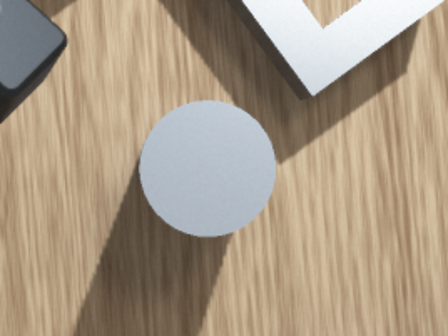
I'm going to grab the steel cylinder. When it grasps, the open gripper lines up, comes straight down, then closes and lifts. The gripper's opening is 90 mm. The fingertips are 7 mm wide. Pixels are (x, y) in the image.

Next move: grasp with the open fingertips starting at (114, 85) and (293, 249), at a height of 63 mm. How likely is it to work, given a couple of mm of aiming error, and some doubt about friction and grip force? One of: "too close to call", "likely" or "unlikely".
likely
